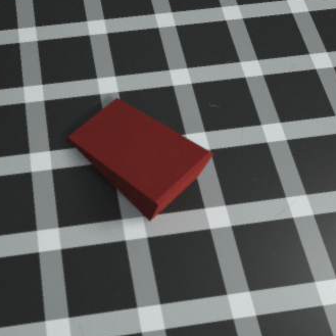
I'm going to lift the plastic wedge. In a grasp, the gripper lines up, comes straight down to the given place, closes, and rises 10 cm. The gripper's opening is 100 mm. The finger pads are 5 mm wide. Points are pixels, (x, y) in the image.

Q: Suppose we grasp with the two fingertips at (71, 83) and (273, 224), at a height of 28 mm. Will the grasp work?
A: No
